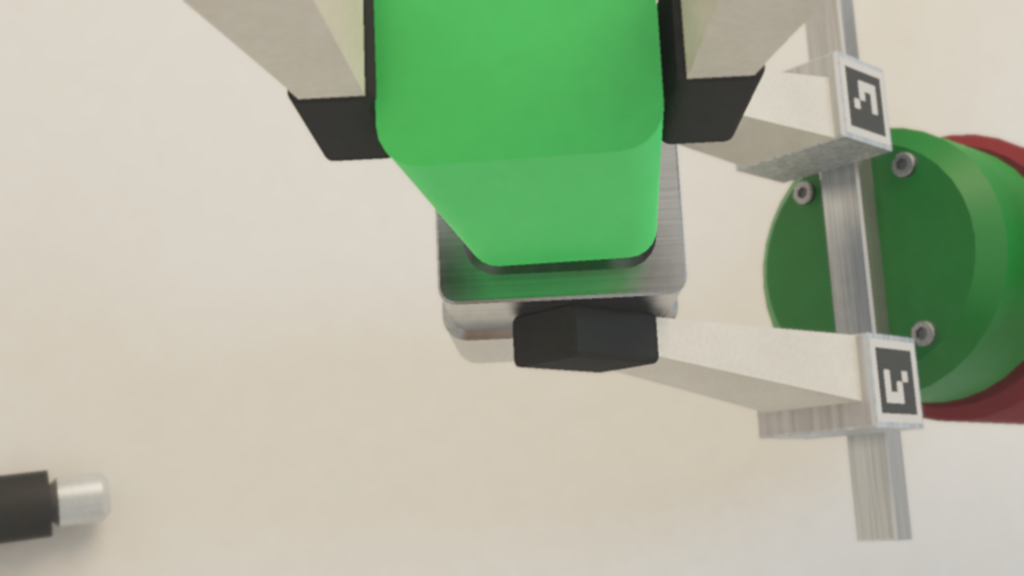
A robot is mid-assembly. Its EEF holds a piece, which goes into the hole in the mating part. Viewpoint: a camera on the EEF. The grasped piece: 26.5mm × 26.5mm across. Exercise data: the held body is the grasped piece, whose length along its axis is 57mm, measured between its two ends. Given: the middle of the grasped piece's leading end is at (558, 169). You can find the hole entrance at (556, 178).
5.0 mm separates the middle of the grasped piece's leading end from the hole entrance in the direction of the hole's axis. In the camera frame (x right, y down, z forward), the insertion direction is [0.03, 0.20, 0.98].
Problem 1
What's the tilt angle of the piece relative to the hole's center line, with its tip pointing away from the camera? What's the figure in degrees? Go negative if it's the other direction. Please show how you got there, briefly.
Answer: Tip at (558, 169)
50 mm back along its center line: (521, 47)
If it were straight, that would be at (563, 20)
The difference has a component of 27.4 px nearer to the camera
At about 9.45 px/mm, that's 27.4 / 9.45 = 2.9 mm
Its rear end leans asin(2.9 / 50) = 3° that way, so its tip points further from the camera
Answer: +3
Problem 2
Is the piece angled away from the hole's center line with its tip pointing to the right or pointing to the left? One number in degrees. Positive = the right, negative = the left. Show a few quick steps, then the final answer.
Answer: Tip at (558, 169)
50 mm back along its center line: (521, 47)
If it were straight, that would be at (563, 20)
The difference has a component of 41.4 px to the left
At about 10.08 px/mm, that's 41.4 / 10.08 = 4.1 mm
Its rear end leans asin(4.1 / 50) = 5° that way, so its tip points to the right
Answer: +5
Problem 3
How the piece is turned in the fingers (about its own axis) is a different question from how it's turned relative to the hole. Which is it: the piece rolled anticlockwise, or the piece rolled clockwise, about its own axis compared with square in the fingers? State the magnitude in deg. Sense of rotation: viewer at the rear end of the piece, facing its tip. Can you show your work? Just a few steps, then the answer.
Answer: Across its tip, its midline runs from (466, 176) to (652, 162)
Square in the fingers, that would run from (466, 176) to (652, 162)
So it's rolled about 0°
Answer: 0 degrees
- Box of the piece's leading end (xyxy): [462, 72, 658, 267]
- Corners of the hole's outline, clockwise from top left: (458, 93), (645, 83), (658, 266), (464, 276)
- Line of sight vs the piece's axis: 15 degrees
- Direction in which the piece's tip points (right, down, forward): [0.11, 0.14, 0.98]
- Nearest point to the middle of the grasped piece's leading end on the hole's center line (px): (556, 168)
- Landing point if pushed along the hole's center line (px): (558, 179)
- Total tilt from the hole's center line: 6 degrees
